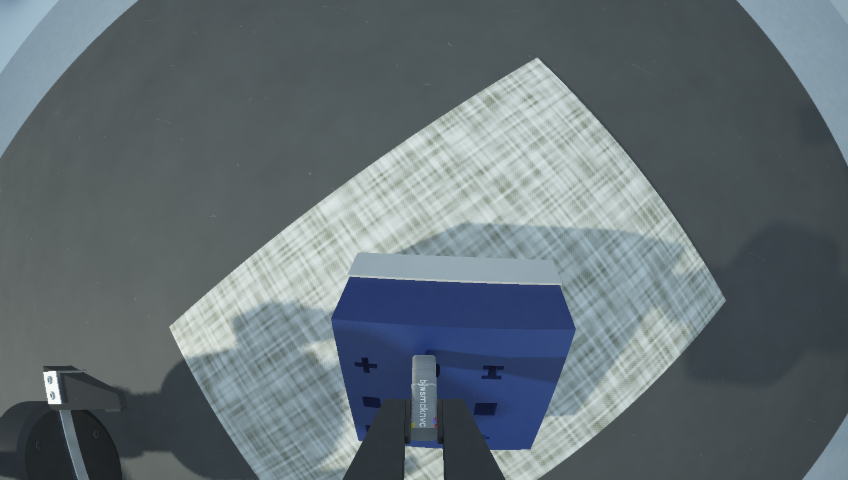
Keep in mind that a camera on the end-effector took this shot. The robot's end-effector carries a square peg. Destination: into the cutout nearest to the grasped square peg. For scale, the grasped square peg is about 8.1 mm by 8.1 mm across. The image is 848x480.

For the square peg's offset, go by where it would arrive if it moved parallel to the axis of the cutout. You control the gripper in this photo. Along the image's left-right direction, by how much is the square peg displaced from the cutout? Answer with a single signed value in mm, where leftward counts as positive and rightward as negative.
+2 mm

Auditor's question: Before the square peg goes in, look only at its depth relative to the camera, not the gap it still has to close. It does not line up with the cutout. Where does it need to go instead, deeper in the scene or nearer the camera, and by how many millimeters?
Deeper in the scene, 8 mm

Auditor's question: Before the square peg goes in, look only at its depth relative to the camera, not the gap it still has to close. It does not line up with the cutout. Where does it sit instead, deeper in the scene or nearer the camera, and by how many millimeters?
Nearer the camera, 8 mm

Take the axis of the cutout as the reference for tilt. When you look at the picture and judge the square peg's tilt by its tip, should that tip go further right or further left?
The tip should go further right.

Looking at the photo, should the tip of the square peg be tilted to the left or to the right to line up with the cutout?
To the right.

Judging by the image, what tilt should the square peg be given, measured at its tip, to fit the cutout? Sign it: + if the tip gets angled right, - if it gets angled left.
5°
